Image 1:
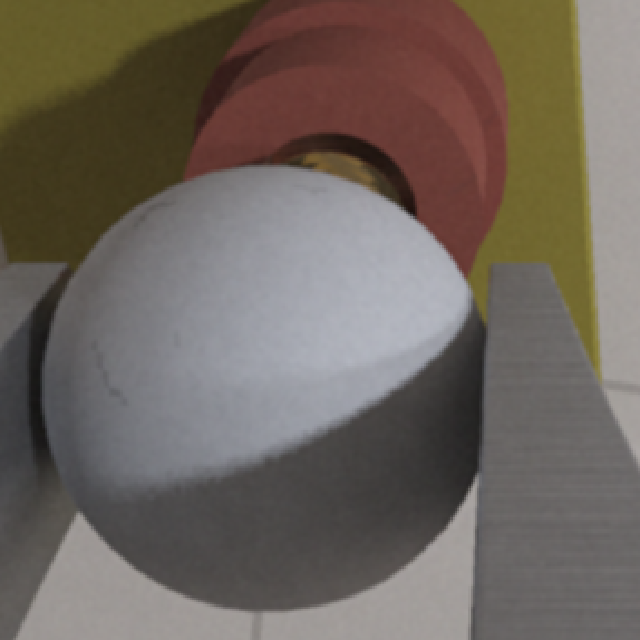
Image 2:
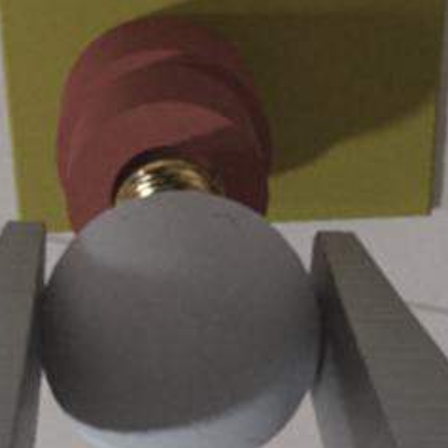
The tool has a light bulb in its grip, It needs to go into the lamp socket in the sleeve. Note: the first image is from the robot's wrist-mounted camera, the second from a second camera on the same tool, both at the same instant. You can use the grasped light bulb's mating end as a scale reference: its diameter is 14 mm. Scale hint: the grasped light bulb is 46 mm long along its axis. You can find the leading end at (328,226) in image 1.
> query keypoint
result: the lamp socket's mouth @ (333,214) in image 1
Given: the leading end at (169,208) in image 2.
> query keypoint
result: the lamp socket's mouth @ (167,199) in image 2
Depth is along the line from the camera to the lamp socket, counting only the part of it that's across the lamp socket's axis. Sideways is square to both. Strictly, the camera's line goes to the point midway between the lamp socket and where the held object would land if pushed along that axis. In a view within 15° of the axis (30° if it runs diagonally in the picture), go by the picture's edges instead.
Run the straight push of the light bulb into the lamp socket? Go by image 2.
Yes. It's lined up and straight, so guide it straight in.

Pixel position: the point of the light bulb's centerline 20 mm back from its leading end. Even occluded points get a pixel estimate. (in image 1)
(296,321)

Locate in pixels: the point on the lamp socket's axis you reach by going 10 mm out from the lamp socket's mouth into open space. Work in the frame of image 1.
(319,256)

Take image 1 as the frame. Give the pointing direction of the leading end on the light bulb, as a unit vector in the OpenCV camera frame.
[0.00, -0.46, 0.89]

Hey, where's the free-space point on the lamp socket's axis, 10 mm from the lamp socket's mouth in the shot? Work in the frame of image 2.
(170,232)

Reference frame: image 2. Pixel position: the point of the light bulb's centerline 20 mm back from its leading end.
(175,281)

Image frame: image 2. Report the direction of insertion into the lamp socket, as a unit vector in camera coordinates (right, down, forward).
[-0.04, -0.47, 0.88]

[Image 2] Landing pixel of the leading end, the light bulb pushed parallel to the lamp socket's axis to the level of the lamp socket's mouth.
(168,199)

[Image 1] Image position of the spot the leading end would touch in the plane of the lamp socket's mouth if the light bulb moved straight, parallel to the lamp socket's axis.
(332,214)
